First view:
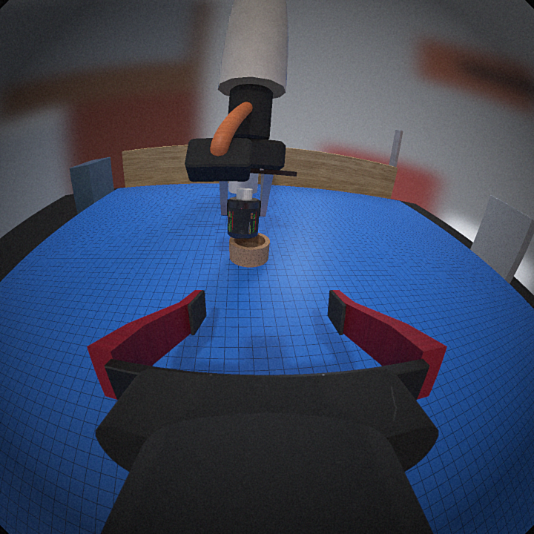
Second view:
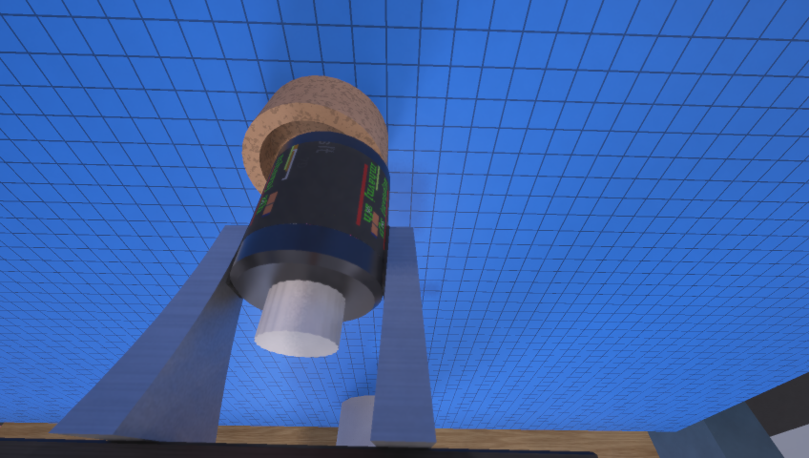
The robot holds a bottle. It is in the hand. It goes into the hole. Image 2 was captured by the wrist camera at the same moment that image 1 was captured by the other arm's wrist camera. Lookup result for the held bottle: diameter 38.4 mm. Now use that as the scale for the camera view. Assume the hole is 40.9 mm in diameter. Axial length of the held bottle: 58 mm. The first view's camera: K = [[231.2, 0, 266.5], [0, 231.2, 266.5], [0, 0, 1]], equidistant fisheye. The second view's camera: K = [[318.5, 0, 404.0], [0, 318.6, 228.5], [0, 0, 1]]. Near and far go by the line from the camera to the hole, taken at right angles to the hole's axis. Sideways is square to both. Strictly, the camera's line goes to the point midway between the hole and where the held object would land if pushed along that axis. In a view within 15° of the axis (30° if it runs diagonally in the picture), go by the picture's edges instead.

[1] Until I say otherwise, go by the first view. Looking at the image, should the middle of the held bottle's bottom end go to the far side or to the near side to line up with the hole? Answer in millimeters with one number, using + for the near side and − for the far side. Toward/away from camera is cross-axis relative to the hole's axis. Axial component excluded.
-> -5.8

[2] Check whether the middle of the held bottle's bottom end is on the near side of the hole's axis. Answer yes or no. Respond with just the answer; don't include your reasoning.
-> yes
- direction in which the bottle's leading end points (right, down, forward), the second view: [0.02, -0.79, 0.61]
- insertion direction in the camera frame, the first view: [-0.08, 0.83, 0.55]
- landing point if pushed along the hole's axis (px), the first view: (242, 241)

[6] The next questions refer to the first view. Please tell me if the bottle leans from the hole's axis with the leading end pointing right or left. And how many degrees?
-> 0°
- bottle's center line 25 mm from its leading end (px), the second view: (322, 232)
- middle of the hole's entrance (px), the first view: (249, 239)
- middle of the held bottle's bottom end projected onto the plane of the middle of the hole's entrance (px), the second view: (339, 160)
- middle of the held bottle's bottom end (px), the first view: (242, 235)
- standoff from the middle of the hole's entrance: 9.4 mm
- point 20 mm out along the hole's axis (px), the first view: (250, 225)
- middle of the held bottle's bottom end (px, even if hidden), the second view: (335, 174)
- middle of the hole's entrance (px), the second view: (315, 172)
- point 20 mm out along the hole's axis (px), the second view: (303, 206)

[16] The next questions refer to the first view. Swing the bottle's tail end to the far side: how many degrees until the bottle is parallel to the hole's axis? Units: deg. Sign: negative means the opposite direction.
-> -9

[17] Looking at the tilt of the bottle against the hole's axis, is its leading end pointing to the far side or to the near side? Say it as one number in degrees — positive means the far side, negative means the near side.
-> -9
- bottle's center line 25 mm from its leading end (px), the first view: (243, 215)

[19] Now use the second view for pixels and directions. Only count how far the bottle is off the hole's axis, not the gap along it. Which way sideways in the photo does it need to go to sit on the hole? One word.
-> left

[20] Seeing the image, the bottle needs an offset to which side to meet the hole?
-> The left

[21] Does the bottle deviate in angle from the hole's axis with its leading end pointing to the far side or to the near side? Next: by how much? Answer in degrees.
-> near side, 8°
